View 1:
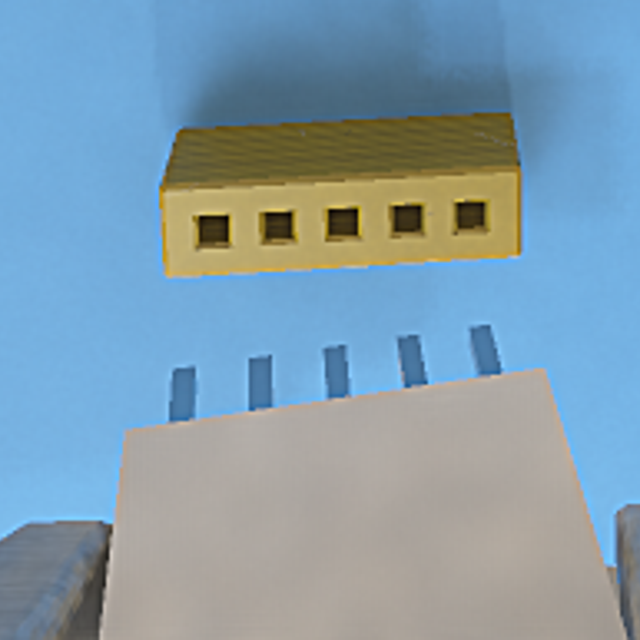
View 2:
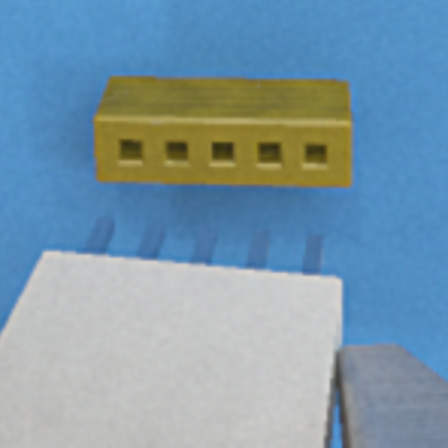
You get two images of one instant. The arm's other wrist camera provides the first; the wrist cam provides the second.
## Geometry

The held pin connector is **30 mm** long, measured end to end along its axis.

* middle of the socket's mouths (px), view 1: (343,224)
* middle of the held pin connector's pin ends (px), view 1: (335,356)
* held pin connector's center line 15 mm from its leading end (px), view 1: (350,526)
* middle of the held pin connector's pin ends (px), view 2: (209,232)
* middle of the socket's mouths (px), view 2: (222,154)
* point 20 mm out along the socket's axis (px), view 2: (202,289)
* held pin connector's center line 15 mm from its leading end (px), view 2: (171,358)
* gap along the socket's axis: 14.0 mm
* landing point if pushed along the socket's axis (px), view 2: (222,145)
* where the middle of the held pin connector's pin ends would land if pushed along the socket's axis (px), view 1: (343,236)
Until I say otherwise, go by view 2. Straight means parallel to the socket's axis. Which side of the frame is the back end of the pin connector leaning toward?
Left
